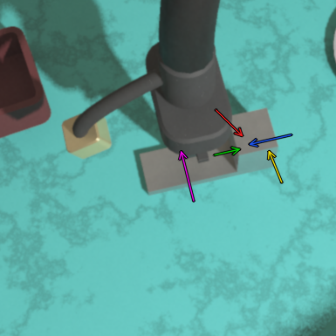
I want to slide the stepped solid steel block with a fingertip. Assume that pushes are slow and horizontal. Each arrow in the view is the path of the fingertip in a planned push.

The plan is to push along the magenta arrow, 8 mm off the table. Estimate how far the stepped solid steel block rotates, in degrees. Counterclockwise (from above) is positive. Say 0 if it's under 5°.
-31

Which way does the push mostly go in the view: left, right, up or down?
up

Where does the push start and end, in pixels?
From (193, 201) to (181, 151)
